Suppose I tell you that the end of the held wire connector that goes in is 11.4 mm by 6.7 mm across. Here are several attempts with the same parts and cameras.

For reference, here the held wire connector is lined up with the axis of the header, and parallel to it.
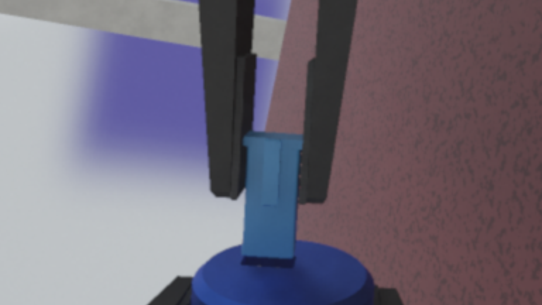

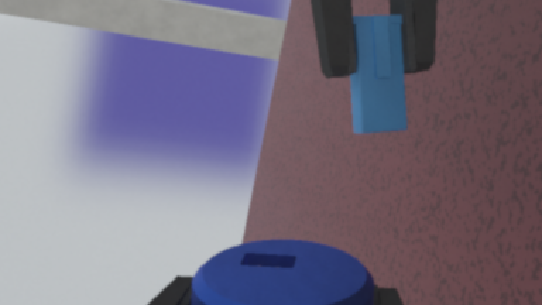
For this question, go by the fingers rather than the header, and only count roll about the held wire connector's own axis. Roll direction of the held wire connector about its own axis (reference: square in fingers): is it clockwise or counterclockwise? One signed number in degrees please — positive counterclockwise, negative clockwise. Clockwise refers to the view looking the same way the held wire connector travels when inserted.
8
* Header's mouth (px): (268, 260)
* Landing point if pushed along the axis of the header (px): (371, 256)

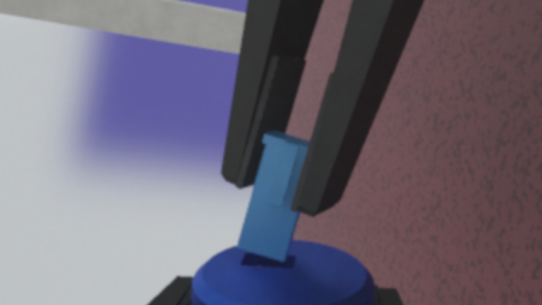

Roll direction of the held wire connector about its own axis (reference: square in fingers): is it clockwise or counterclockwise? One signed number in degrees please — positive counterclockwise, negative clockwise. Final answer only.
16
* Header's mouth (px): (268, 260)
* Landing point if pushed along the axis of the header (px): (262, 256)

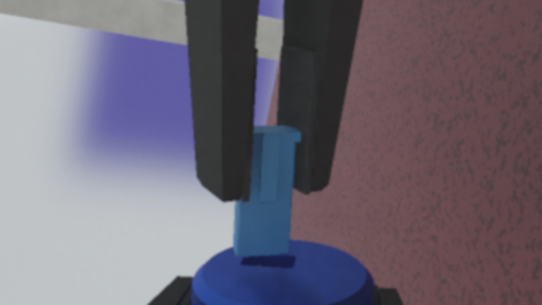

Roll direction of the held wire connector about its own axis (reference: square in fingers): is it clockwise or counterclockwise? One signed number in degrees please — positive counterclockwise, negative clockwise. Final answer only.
-15
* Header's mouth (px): (268, 260)
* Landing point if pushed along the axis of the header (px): (259, 268)

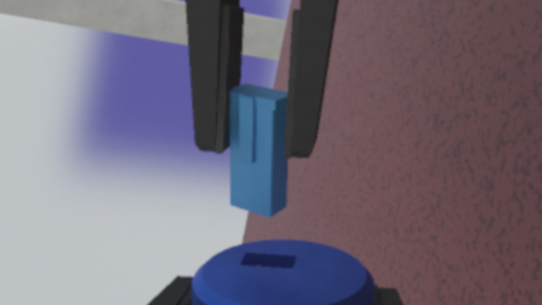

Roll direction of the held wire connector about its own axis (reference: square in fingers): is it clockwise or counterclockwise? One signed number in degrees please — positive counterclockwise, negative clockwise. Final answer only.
-27
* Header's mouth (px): (268, 260)
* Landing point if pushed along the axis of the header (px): (255, 259)

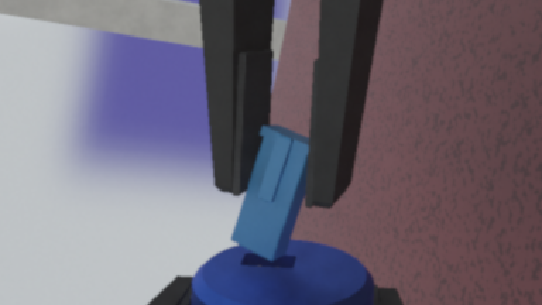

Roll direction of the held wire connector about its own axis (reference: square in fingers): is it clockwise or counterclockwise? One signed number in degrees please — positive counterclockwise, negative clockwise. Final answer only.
-7
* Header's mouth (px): (268, 260)
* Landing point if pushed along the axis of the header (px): (257, 261)

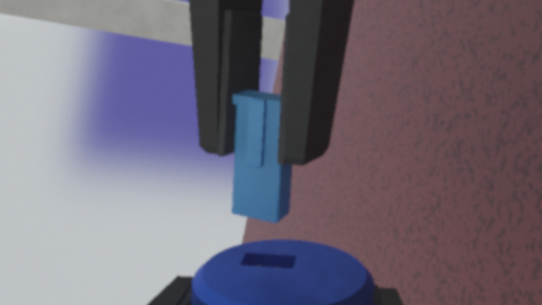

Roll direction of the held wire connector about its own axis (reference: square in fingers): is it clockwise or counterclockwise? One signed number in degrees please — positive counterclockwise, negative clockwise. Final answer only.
-1
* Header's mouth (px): (268, 260)
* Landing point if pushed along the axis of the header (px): (258, 261)

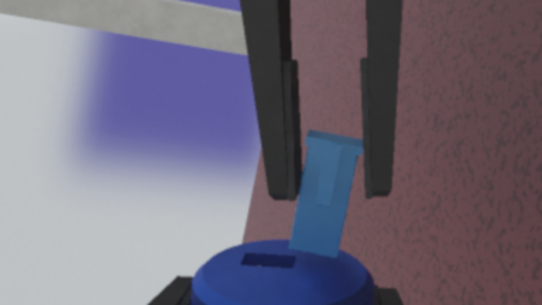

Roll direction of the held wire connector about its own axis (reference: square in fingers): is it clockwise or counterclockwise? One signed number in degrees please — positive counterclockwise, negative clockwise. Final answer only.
-1
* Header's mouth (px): (268, 260)
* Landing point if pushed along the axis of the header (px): (313, 256)
